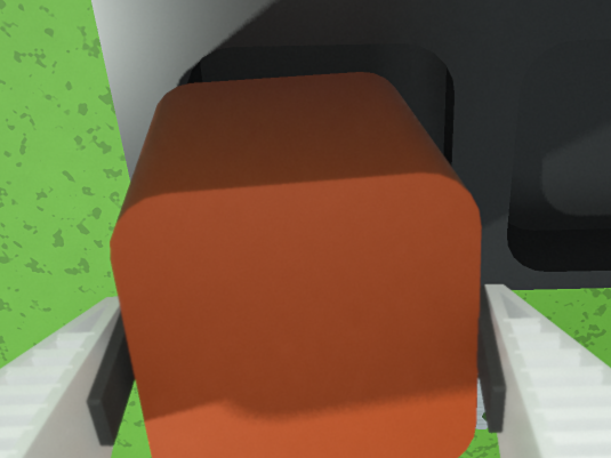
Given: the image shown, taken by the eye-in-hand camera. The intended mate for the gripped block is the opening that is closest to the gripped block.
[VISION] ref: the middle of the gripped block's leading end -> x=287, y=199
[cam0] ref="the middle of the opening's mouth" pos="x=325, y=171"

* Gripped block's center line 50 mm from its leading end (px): x=302, y=301
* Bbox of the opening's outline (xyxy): [178, 42, 456, 280]
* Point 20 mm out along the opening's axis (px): x=322, y=216
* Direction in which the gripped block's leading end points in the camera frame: [-0.15, -0.48, 0.87]
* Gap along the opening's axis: 7.4 mm
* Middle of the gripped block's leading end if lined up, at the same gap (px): x=324, y=187
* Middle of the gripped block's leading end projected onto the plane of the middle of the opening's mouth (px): x=290, y=183
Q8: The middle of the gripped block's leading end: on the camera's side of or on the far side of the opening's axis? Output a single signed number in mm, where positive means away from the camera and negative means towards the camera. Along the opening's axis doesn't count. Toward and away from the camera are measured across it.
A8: 3.9
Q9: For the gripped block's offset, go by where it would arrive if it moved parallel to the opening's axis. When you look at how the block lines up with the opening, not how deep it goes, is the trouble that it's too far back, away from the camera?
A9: Yes
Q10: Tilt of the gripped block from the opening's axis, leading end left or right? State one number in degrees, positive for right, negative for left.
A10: -6
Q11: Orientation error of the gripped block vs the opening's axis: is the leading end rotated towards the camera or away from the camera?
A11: Away
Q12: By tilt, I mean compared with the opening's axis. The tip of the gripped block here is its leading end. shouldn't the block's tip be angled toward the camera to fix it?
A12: yes
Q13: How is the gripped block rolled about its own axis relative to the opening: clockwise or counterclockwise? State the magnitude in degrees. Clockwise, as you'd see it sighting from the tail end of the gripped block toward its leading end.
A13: Counterclockwise, 1°
